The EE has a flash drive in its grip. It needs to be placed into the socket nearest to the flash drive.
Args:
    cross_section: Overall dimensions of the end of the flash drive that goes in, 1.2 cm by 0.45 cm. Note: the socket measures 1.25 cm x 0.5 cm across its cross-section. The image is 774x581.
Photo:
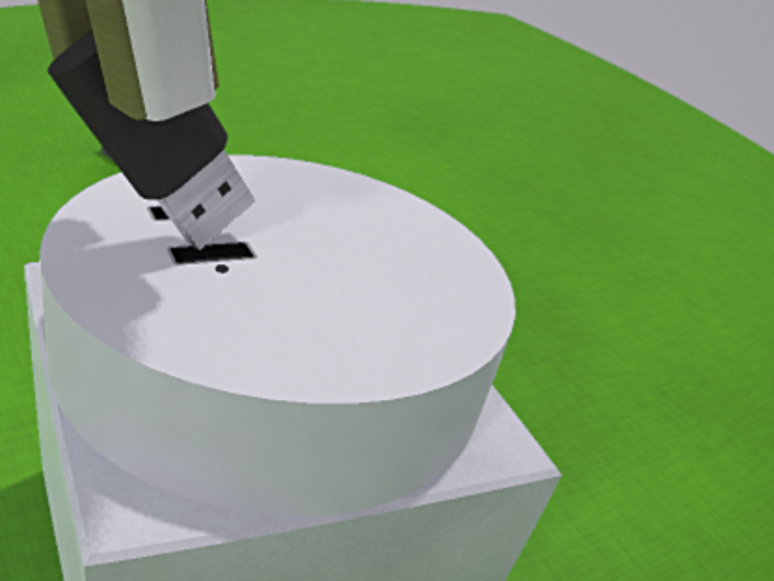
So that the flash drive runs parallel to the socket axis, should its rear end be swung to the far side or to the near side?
far side

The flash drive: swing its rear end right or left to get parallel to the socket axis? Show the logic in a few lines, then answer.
Tip at [221, 221]
10 mm back along its center line: [190, 175]
If it were straight, that would be at [226, 163]
The difference has a component of 34.8 px left
At about 6.72 px/mm, that's 34.8 / 6.72 = 5.2 mm
Its rear end leans asin(5.2 / 10) = 31° that way, so its tip points right
=> right

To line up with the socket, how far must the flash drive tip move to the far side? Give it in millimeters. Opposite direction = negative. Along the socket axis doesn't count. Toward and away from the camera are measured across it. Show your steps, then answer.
Tip at [221, 221], socket at [211, 252]
Gap along the axis ≈ 3.7 mm
Pushed straight in, it lands at [219, 242]
Its miss has a component of 11.0 px to the far side
Scale that way ≈ 3.07 px/mm
Offset = 11.0 / 3.07 = 3.6 mm
=> -3.6

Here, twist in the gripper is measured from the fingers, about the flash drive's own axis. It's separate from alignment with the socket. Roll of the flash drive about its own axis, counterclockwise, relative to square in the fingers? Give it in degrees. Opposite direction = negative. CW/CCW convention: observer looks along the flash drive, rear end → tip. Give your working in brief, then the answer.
Across its tip, its midline runs from [192, 246] to [249, 197]
Square in the fingers, that would run from [192, 246] to [250, 197]
So it's rolled about 2° counterclockwise
=> 2

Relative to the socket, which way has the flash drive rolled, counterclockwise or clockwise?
counterclockwise

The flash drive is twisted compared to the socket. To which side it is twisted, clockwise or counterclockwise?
Counterclockwise

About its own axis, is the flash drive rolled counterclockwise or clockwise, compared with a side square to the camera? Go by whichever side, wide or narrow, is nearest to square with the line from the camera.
counterclockwise
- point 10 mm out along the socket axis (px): [216, 194]
